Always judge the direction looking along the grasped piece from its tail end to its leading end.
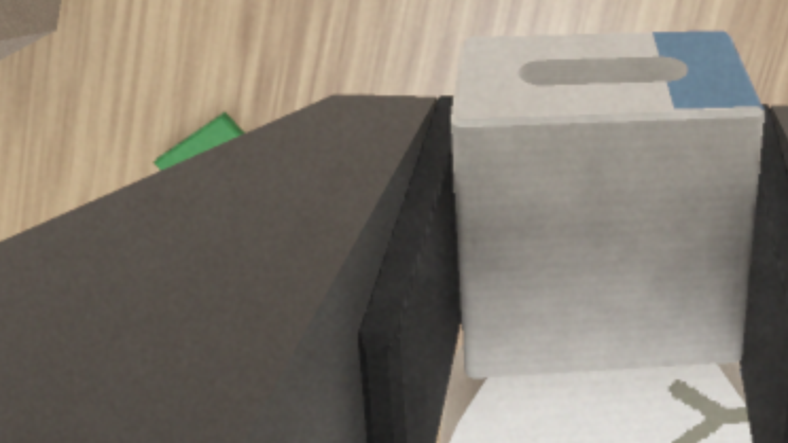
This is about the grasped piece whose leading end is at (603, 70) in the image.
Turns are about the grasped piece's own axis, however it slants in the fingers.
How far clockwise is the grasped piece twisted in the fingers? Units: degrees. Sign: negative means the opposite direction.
5
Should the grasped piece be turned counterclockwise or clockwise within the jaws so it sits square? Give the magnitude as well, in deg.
5 deg counterclockwise
